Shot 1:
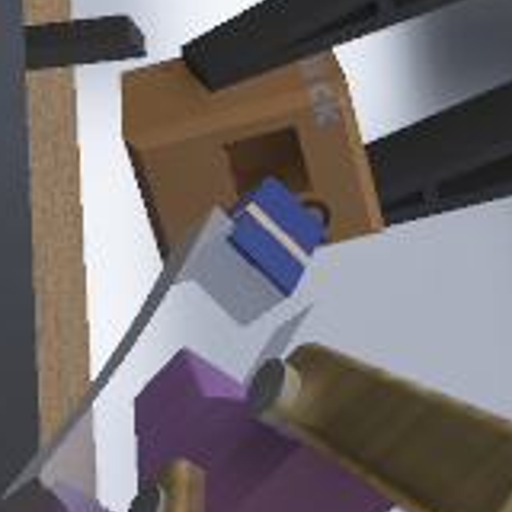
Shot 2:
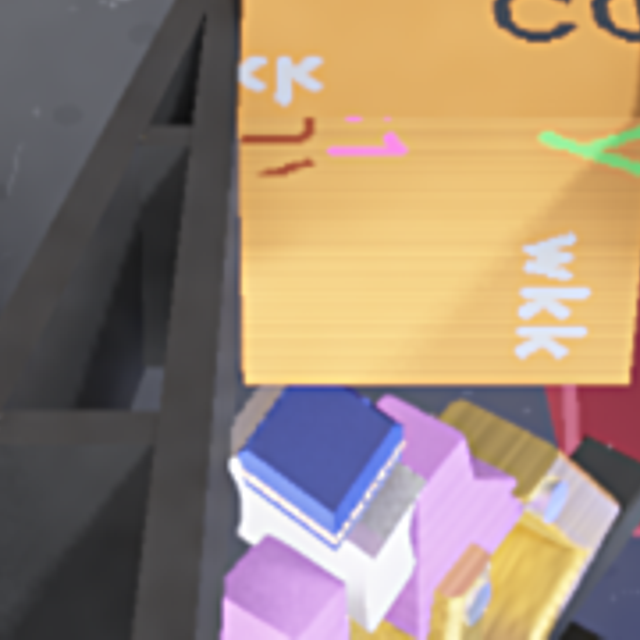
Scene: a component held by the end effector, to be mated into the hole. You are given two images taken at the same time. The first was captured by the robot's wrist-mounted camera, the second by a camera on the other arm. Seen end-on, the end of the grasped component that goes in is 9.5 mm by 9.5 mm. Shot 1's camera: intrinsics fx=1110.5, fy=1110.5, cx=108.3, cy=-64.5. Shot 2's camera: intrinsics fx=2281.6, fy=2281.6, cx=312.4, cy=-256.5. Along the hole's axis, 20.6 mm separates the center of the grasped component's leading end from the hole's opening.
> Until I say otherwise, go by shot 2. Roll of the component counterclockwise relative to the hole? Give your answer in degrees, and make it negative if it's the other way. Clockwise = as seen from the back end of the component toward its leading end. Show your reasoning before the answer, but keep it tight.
Across its leading end, its midline runs from x=277, y=405 to x=364, y=469
Matched to the hole, that would run from x=267, y=437 to x=374, y=436
So it's rolled about 36° counterclockwise
Answer: 36

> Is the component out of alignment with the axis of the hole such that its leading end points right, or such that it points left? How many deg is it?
0°

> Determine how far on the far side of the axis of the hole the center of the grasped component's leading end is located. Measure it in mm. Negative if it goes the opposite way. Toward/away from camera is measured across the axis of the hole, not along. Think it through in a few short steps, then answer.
Shot 2: leading end at x=320, y=437, hole at x=383, y=252
Shot 1: leading end at x=276, y=215, hole at x=268, y=167
Let g be the gap along the axis, d the offset away from shot 2's camera, and s the offset to the right in shot 2
s ≈ -4.6 mm
In shot 2 it looks 14.3 mm out along the axis: 0.71 g - 0.7 d - 0.01 s = 14.3
In shot 1 it looks -0.6 mm across the axis (right is positive): -1.0 d + 0.02 s = -0.6
Solving: g = 20.6 mm, d = 0.5 mm
Answer: 0.5

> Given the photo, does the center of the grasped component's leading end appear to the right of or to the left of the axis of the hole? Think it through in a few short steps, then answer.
Leading end at x=320, y=437, hole at x=383, y=252
Gap along the axis ≈ 20.6 mm
Pushed straight in, it lands at x=321, y=246
Its miss has a component of 61.9 px left
Scale that way ≈ 13.6 px/mm
Offset = 61.9 / 13.6 = 4.6 mm
Answer: Left

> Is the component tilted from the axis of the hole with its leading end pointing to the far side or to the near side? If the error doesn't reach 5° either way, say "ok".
Near side

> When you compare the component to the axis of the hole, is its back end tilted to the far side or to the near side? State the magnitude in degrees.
Far side, 29°
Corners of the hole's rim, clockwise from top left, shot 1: x=222, y=144, x=295, y=125, x=313, y=190, x=241, y=209
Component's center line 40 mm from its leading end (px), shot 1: x=135, y=457
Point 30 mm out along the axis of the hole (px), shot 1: x=302, y=287
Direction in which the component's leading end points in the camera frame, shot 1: [0.46, -0.39, 0.80]
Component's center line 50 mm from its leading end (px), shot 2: x=327, y=546
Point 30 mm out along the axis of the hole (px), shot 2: x=377, y=523
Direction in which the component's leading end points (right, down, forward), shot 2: [-0.02, -0.48, -0.88]
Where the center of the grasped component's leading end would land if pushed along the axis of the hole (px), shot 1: x=255, y=141
